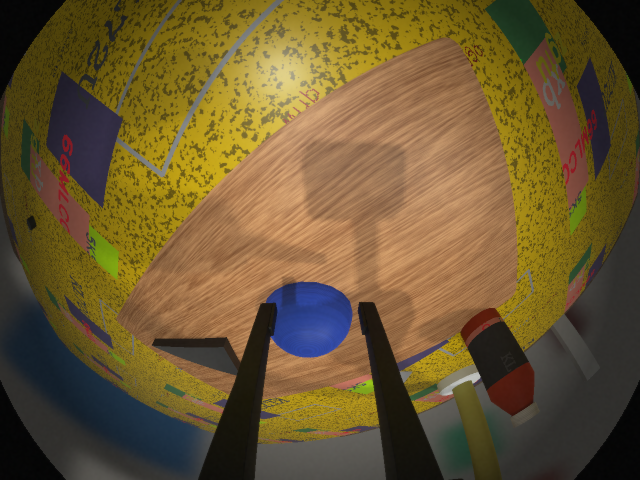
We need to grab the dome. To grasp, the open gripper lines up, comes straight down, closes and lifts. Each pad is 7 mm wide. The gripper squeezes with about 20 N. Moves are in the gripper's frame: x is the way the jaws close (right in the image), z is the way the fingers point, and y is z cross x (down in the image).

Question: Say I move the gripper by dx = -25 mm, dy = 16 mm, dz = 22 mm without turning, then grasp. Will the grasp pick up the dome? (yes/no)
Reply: no
